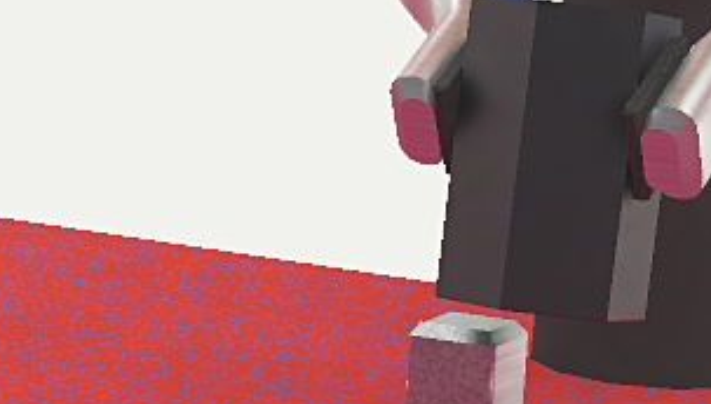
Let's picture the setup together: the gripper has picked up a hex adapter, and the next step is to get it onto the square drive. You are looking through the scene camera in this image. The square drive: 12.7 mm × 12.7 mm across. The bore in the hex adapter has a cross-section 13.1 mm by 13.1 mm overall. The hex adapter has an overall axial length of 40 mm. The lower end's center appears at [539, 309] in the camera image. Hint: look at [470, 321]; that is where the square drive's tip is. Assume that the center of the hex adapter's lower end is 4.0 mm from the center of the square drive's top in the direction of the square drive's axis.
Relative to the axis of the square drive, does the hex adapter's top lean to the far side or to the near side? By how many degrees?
Far side, 7°
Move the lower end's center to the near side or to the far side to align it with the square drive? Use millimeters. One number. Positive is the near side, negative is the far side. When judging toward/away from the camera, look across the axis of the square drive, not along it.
-9.2
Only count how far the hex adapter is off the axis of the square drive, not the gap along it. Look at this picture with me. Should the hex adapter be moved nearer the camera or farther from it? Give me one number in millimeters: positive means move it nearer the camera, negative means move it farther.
-9.2 mm
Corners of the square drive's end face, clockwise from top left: [419, 321], [449, 310], [520, 320], [491, 332]
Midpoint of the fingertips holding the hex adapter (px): [538, 145]
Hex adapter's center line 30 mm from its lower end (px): [568, 82]
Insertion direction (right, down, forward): [-0.06, 0.97, 0.23]
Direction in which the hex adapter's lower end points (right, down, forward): [-0.12, 0.99, 0.10]
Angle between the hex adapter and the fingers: 55°
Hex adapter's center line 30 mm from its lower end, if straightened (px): [556, 83]
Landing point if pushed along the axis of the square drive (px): [537, 339]
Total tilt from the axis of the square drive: 8°
